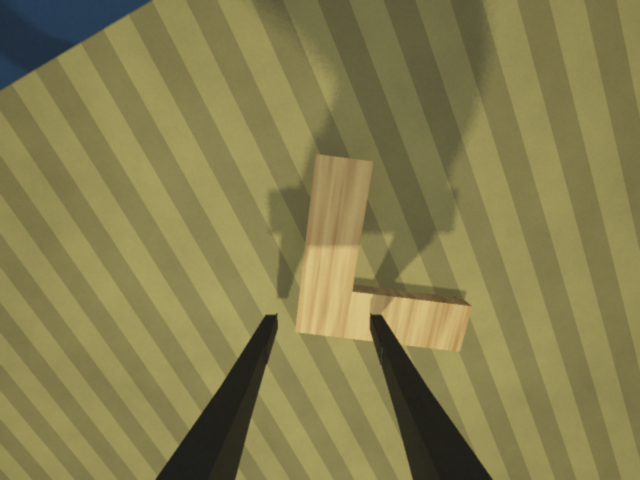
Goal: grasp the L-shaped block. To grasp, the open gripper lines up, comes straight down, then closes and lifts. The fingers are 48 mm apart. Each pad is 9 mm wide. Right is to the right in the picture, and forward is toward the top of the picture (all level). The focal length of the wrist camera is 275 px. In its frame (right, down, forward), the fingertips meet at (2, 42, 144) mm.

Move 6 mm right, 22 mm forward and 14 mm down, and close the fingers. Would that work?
Yes.

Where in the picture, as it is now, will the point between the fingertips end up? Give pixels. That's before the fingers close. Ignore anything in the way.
(334, 272)

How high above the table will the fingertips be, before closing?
5 mm

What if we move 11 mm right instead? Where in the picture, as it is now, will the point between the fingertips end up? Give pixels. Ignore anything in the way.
(345, 320)

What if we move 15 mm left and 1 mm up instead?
(294, 321)

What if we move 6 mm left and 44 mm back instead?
(313, 392)
